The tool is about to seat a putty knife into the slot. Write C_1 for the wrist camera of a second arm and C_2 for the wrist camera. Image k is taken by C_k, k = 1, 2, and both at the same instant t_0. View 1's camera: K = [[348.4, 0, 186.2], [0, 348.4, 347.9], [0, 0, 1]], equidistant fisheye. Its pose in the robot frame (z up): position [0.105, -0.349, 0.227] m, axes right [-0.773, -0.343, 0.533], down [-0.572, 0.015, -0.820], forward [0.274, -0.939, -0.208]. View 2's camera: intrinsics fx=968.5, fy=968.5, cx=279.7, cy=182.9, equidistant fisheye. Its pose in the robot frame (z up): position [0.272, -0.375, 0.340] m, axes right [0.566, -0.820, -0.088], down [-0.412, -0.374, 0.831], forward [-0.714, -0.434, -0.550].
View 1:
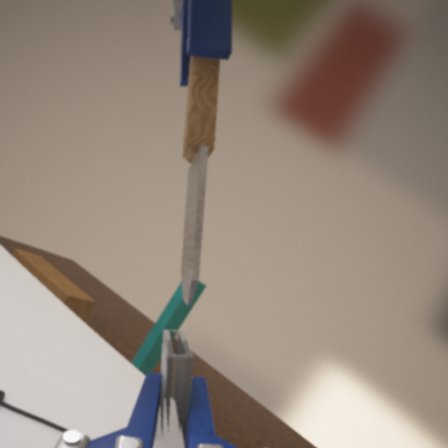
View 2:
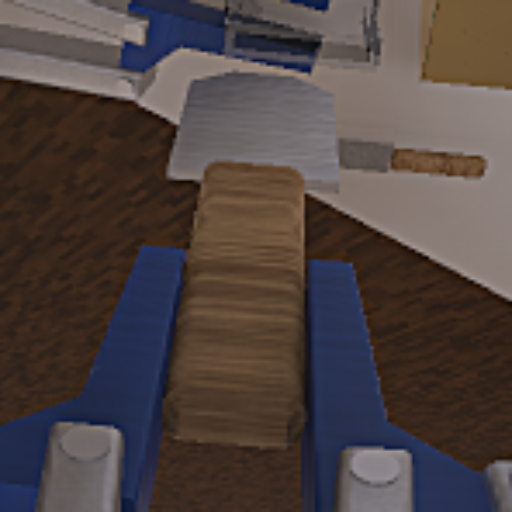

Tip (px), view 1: (186, 302)
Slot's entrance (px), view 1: (176, 341)
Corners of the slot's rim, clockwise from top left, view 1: (169, 331), (178, 331), (186, 354), (173, 354)
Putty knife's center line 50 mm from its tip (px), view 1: (198, 139)
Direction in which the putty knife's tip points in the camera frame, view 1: [-0.07, 0.96, 0.27]
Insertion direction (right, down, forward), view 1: [-0.08, 0.96, 0.27]
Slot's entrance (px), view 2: (302, 47)
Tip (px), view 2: (262, 76)
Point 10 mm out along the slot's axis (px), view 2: (302, 65)
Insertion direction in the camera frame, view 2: [0.02, -0.49, 0.87]
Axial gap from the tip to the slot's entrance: 1.44 cm
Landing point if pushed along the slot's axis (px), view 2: (265, 50)
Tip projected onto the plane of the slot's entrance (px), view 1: (183, 348)
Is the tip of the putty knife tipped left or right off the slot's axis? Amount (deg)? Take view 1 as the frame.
Right, 1°
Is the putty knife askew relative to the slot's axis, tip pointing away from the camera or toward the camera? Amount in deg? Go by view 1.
0°
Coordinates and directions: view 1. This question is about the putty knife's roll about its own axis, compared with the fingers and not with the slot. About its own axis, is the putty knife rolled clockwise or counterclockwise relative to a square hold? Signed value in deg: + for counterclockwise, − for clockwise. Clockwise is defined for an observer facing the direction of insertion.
0
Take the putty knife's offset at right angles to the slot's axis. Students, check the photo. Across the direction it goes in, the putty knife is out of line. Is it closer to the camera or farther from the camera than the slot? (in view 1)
Closer
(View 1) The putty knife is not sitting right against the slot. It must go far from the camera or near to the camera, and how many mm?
Far from the camera, by 7.6 mm.
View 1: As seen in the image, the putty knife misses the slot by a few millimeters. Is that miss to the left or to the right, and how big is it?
To the right, 2.2 mm
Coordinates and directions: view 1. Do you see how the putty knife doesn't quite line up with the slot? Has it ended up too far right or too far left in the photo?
It's ended up too far right.
